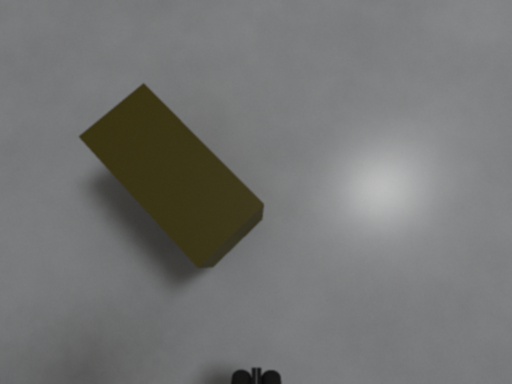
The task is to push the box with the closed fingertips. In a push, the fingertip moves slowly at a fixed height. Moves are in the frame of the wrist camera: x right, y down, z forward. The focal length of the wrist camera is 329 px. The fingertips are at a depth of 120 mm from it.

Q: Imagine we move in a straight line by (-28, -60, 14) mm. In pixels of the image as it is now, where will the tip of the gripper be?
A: (188, 210)

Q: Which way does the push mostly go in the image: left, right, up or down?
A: up

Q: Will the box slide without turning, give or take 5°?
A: Yes.

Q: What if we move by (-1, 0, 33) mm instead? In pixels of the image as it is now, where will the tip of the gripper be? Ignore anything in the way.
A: (254, 338)

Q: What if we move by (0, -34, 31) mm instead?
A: (256, 265)

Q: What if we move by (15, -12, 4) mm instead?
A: (295, 339)

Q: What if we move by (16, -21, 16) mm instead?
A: (294, 305)
